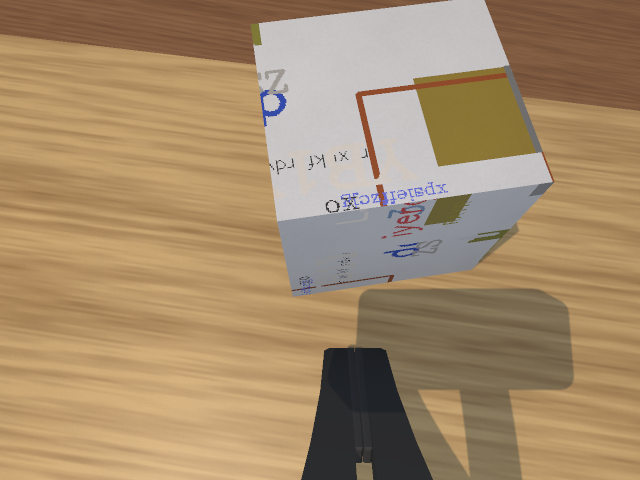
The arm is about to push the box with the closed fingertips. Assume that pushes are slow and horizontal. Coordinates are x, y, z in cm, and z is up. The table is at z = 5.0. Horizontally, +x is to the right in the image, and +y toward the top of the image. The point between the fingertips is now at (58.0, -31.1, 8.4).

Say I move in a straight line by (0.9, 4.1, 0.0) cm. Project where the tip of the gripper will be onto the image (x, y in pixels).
(377, 224)

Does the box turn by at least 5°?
No

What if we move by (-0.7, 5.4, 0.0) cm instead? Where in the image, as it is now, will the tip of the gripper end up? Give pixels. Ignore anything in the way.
(328, 190)

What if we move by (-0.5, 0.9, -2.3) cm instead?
(335, 336)
